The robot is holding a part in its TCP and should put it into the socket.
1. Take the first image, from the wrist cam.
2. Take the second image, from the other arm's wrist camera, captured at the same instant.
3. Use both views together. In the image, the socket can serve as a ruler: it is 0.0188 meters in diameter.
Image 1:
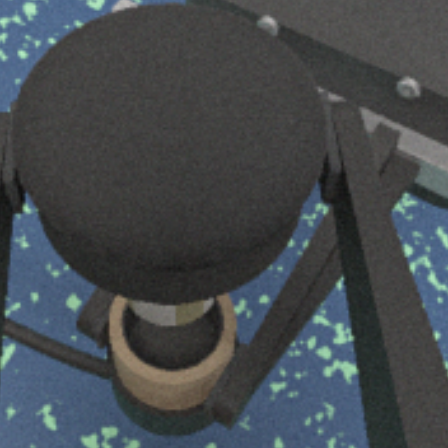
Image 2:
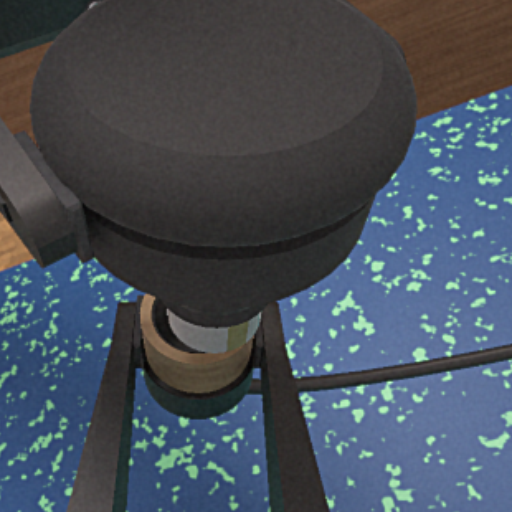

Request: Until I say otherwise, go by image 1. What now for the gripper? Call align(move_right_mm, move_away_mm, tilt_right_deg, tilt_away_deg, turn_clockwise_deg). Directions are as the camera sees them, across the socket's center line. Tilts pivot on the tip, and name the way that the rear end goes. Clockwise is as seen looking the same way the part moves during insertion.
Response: align(0.3, -5.2, 0, 0, 0)
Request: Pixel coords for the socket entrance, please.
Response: (172, 321)
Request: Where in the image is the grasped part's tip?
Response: (170, 283)
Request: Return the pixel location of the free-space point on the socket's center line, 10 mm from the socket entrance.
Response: (172, 298)
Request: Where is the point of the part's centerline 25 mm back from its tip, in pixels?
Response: (169, 214)
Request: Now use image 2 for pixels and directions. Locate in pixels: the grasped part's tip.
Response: (214, 314)
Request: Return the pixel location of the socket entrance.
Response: (198, 312)
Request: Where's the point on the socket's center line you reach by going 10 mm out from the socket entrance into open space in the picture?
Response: (198, 284)
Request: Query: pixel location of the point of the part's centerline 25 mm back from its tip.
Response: (217, 231)
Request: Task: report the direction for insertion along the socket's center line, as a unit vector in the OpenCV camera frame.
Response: [0.00, 0.56, 0.83]
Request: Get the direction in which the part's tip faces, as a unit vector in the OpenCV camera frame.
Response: [0.01, 0.56, 0.83]
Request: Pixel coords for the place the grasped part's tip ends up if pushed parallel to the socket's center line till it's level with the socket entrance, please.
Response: (213, 328)
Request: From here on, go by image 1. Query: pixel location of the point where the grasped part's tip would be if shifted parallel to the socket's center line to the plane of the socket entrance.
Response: (170, 296)
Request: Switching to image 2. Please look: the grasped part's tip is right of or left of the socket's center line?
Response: right
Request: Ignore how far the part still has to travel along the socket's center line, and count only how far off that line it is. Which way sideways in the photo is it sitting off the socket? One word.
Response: right
